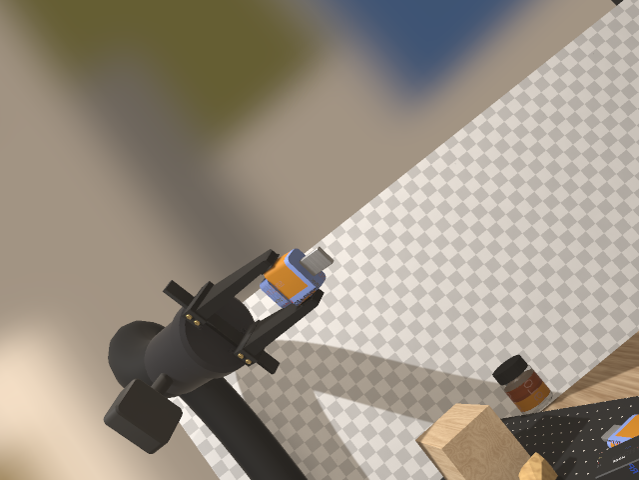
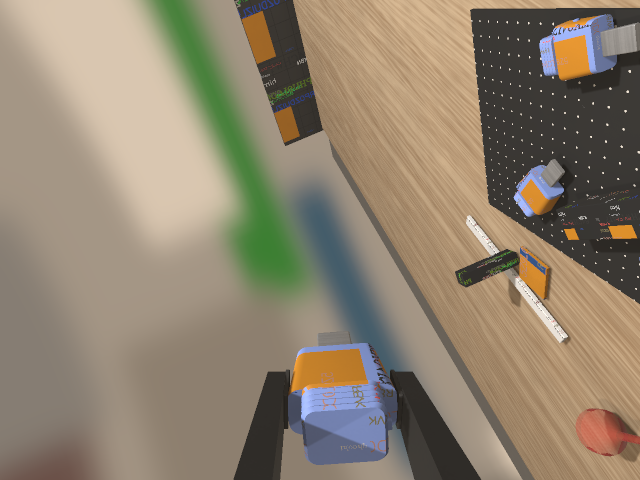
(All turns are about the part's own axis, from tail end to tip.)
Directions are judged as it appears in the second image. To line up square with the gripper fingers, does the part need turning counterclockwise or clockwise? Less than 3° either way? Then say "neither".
clockwise

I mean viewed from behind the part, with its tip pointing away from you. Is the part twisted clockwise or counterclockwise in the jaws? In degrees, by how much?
5° counterclockwise

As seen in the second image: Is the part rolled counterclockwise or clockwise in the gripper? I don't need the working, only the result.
counterclockwise
